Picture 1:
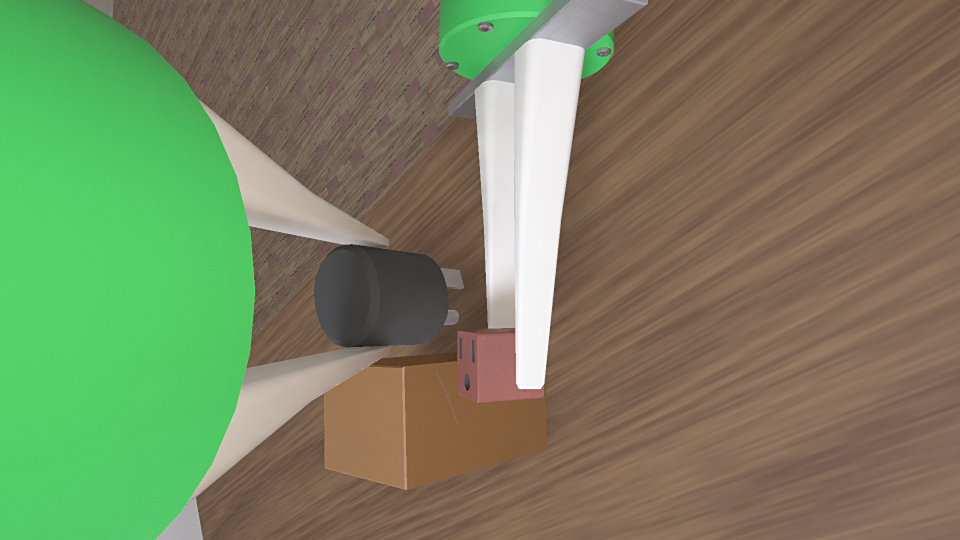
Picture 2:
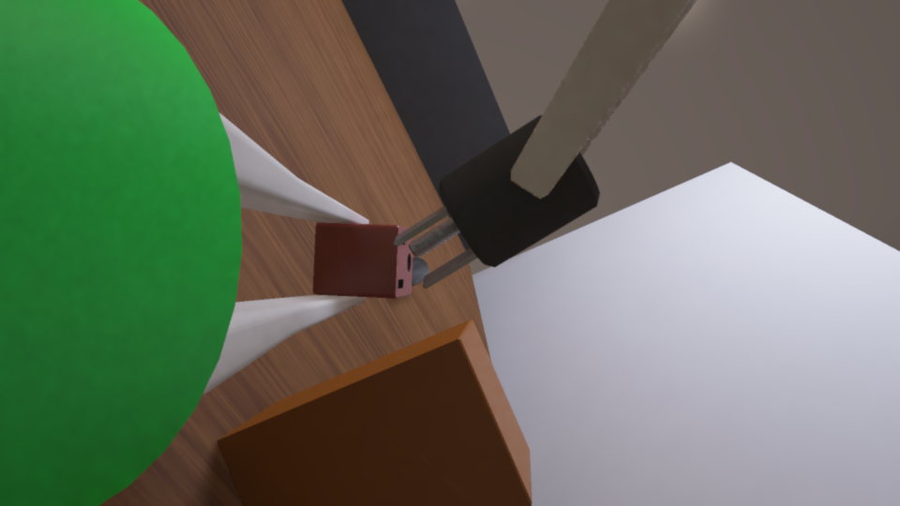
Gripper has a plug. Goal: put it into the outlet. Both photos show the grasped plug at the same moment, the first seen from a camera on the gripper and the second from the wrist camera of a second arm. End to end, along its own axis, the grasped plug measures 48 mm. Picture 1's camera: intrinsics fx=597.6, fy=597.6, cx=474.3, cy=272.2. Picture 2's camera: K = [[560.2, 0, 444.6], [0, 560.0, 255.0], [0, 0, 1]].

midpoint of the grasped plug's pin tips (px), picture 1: [450, 300]
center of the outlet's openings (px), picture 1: [467, 364]
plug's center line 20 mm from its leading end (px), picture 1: [410, 298]
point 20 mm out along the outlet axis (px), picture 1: [409, 367]
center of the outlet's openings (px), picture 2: [405, 262]
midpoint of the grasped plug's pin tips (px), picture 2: [411, 257]
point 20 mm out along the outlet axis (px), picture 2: [472, 264]
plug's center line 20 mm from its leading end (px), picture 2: [477, 216]
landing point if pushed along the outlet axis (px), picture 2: [387, 256]
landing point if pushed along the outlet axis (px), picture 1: [467, 300]
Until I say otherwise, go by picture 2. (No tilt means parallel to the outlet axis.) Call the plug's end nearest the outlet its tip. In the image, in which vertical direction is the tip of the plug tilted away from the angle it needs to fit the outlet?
Down
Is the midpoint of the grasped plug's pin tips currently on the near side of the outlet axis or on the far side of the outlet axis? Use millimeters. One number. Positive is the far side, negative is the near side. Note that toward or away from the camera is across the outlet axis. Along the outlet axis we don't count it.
-22
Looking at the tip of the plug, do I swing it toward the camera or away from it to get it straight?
Toward
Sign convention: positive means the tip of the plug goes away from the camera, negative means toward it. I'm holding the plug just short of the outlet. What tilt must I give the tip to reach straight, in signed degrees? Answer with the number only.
-3
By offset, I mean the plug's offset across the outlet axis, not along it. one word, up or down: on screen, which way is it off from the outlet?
up
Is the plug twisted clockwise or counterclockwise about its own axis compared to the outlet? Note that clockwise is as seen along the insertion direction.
counterclockwise
